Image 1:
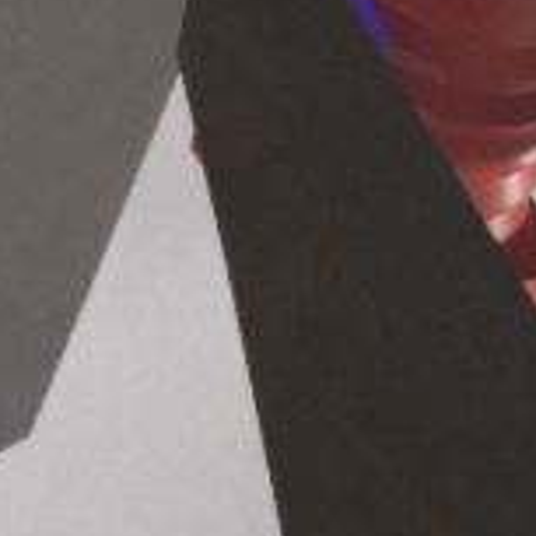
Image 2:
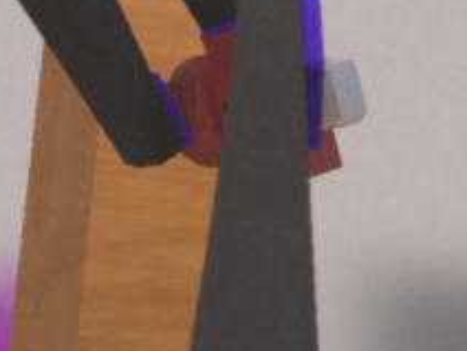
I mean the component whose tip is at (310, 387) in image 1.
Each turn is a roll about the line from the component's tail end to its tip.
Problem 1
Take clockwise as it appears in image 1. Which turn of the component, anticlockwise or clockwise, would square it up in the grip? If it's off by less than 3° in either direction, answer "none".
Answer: clockwise
